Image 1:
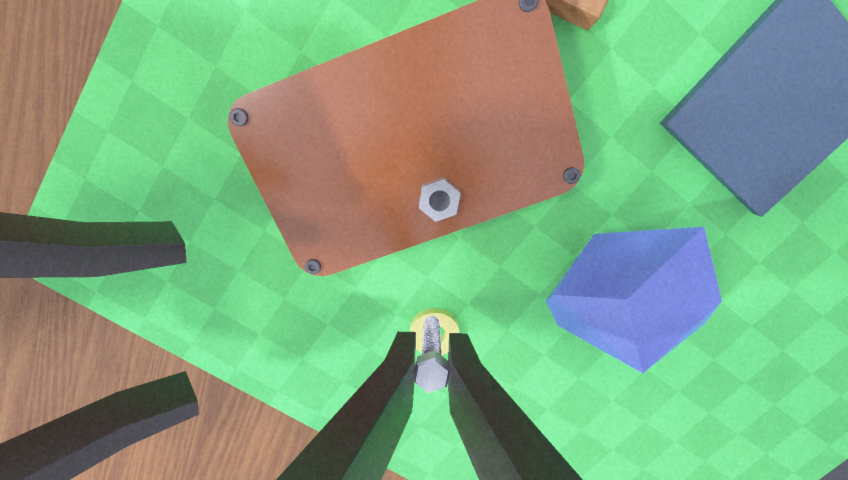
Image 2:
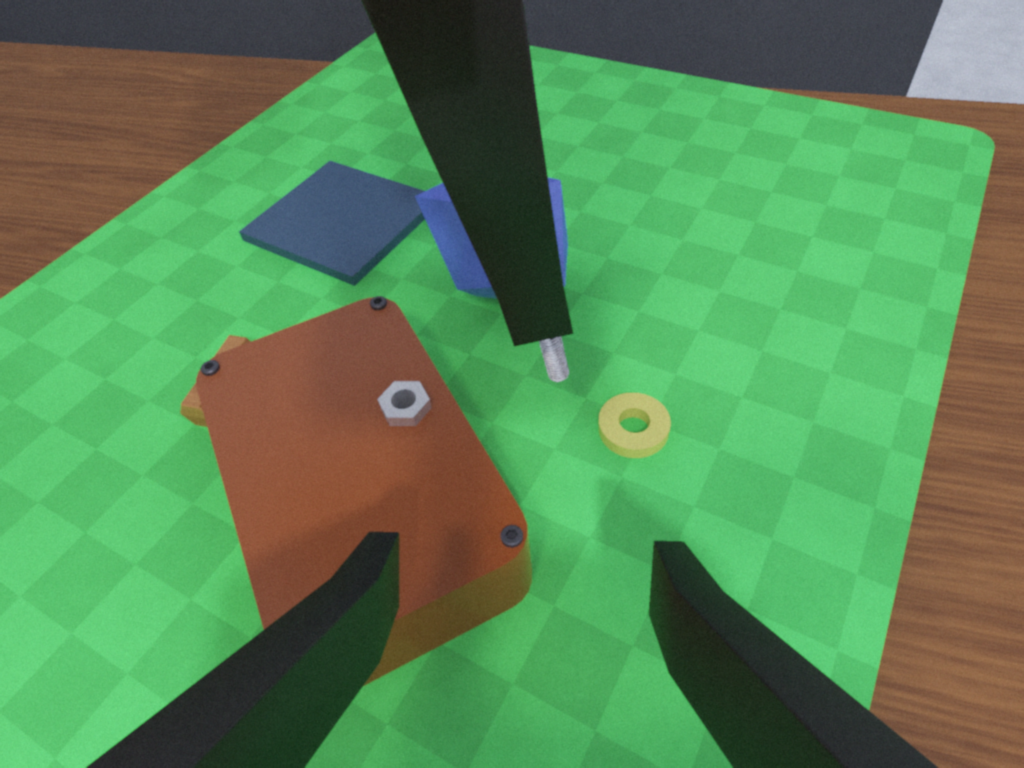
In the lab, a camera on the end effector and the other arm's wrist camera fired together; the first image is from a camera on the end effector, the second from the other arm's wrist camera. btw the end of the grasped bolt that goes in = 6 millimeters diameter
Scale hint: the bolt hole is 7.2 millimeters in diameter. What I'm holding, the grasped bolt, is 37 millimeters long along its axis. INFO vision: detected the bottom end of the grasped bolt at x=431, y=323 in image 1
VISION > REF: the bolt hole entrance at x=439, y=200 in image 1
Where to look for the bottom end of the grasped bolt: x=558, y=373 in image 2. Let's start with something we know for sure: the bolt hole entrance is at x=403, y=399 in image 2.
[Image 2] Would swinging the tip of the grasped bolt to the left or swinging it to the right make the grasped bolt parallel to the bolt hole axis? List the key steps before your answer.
Tip at x=558, y=373
10 mm back along its center line: x=553, y=351
If it were straight, that would be at x=558, y=349
The difference has a component of 5.4 px to the left
At about 3.75 px/mm, that's 5.4 / 3.75 = 1.4 mm
Its tail end leans asin(1.4 / 10) = 8° that way, so its tip points to the right
Answer: left
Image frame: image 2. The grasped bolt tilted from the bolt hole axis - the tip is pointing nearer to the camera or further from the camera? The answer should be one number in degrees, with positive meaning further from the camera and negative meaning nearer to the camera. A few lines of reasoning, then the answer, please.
Tip at x=558, y=373
10 mm back along its center line: x=553, y=351
If it were straight, that would be at x=558, y=349
The difference has a component of 0.8 px nearer to the camera
At about 2.82 px/mm, that's 0.8 / 2.82 = 0.3 mm
Its tail end leans asin(0.3 / 10) = 2° that way, so its tip points further from the camera
Answer: 2
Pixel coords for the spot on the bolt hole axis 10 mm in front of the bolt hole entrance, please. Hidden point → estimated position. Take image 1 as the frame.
x=441, y=208
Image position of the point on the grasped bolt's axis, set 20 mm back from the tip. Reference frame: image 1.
x=431, y=348
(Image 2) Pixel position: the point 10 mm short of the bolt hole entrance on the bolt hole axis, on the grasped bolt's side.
x=396, y=376
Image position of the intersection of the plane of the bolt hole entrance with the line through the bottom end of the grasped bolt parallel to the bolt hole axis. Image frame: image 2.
x=559, y=384
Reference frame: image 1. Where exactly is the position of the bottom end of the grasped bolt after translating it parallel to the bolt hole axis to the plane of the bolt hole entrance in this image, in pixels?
x=431, y=316
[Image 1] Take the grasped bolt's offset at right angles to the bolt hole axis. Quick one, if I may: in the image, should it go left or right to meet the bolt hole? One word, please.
right
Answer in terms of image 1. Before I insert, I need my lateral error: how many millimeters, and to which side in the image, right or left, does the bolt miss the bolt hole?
7.0 mm, left
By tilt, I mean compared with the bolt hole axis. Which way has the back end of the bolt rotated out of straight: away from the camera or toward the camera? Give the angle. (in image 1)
Toward the camera, 8°
